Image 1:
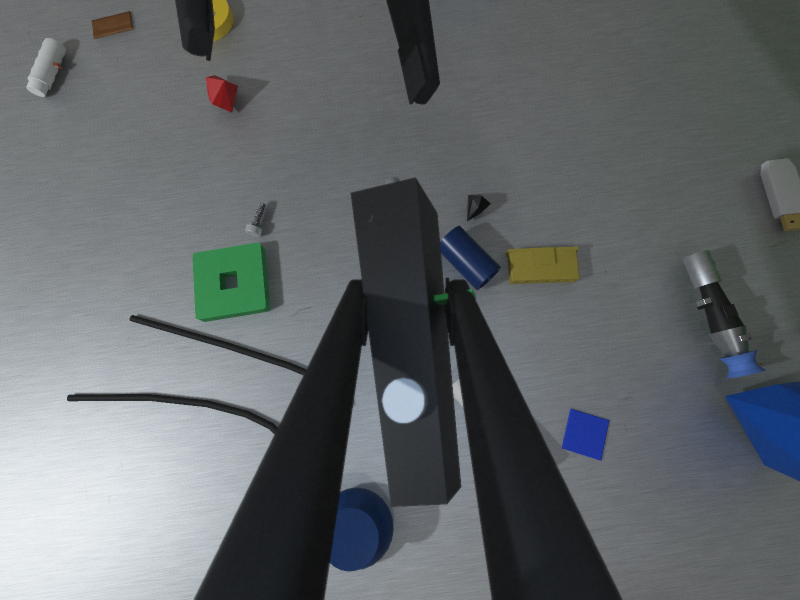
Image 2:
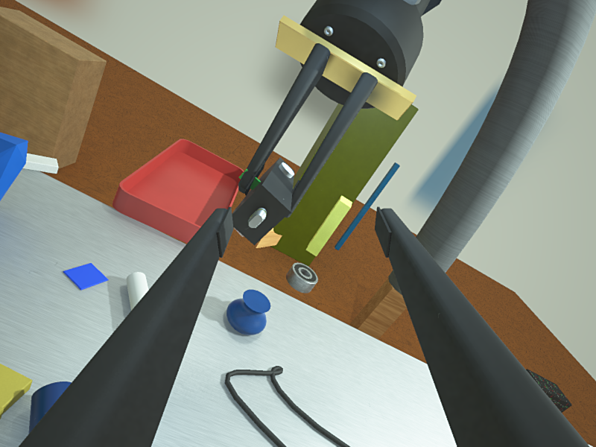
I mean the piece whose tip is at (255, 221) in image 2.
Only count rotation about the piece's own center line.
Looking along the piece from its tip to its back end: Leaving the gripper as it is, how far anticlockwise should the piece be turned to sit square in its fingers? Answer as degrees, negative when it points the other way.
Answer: 16
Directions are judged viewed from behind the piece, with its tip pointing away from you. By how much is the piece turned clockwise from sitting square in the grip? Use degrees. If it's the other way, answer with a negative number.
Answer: -16
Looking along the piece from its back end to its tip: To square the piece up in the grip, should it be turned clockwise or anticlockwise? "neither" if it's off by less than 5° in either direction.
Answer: clockwise
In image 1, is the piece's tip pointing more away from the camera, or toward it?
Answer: away
